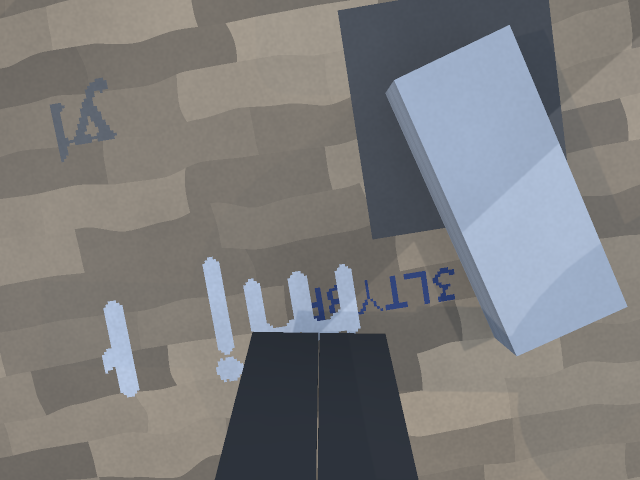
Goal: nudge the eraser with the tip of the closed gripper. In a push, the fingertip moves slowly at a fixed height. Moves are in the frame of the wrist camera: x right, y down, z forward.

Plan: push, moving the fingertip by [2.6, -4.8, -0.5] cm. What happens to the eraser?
It slides, and turns clockwise by about 35° (seen from above).

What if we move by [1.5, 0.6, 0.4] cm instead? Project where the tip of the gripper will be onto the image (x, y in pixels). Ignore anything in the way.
[395, 382]

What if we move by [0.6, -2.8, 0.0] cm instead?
[351, 209]

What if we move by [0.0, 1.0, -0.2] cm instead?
[318, 413]
